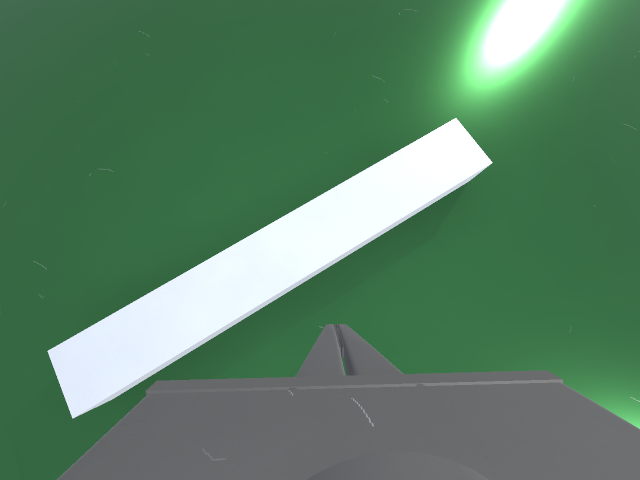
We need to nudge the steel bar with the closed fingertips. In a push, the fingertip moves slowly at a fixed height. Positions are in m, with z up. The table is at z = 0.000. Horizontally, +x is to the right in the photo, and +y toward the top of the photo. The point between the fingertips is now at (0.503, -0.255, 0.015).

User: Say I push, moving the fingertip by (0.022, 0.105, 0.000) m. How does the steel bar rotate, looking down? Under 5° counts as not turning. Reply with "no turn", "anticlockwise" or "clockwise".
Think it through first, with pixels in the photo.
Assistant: The push goes from (335, 327) to (367, 157).
In the photo, it goes mostly up.
The center of mass is at (291, 252).
The push's line passes right of the center of mass.
Pushing up, right of the center of mass, turns it counterclockwise.
Answer: anticlockwise

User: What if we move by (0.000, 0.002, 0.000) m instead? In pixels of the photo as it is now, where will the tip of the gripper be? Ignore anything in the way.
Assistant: (335, 324)

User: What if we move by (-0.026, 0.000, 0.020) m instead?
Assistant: (285, 331)
